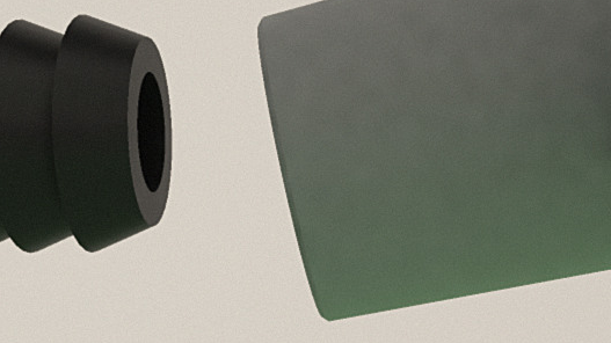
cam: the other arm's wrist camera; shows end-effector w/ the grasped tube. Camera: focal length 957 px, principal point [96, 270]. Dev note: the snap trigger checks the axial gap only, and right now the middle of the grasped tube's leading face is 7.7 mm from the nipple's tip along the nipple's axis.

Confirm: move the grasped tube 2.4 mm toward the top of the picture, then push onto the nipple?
Not yet. Tilt the grasped tube's back end 11.4° toward the bottom of the picture and 2.1° nearer to the camera, pivoting on its leading end. Then make that move, and slide it straight on.
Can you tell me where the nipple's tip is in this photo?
[152, 132]
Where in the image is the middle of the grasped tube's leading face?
[291, 171]
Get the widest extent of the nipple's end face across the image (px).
188 px
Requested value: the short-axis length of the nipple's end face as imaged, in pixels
44 px
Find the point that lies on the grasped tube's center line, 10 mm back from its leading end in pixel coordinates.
[488, 126]
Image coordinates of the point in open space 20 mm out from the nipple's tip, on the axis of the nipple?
[543, 115]
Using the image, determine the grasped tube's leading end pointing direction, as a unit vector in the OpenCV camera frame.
[-0.94, 0.20, 0.27]
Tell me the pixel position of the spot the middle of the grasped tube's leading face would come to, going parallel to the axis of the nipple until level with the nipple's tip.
[152, 175]
